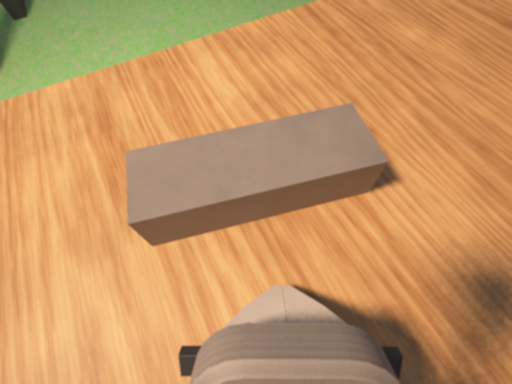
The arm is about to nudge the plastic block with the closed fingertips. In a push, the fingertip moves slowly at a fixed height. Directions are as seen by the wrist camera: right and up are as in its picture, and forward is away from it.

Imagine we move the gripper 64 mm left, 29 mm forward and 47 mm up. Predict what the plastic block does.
It slides, and turns clockwise by about 15° (seen from above).

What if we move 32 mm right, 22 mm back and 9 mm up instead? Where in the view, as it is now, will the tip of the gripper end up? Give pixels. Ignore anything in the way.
[345, 289]

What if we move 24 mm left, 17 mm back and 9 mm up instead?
[241, 287]

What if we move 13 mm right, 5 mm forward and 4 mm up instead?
[301, 282]
